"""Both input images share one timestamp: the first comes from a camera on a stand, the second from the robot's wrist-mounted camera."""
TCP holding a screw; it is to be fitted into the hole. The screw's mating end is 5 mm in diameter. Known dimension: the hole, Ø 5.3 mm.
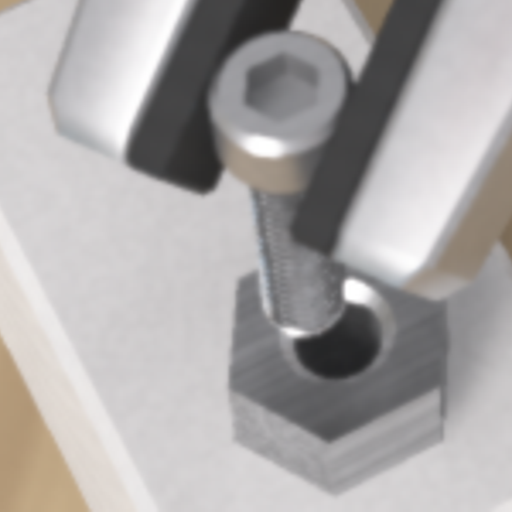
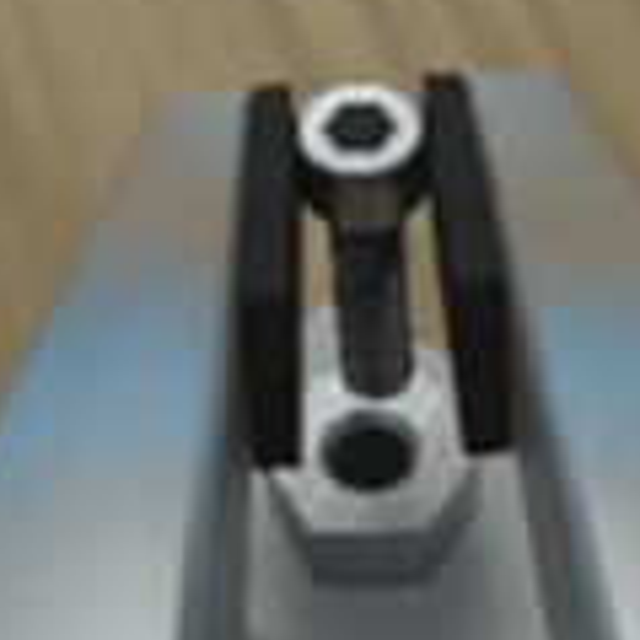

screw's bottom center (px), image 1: (305, 299)
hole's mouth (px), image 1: (337, 332)
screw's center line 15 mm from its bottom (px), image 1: (290, 163)
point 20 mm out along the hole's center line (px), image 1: (319, 155)
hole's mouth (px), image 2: (370, 450)
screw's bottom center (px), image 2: (377, 372)
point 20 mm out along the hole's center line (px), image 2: (354, 254)
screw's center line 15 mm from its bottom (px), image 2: (366, 219)
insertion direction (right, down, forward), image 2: [0.05, 0.68, 0.74]
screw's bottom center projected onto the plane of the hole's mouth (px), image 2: (381, 428)
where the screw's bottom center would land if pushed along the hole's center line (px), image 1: (310, 350)

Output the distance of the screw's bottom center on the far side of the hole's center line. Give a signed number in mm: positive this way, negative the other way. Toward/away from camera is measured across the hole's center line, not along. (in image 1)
-0.9
